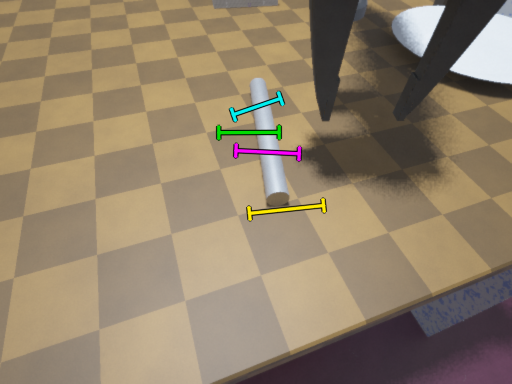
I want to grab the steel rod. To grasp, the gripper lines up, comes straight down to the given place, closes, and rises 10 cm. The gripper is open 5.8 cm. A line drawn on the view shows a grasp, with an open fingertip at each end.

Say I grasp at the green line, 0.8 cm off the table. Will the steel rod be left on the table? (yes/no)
no
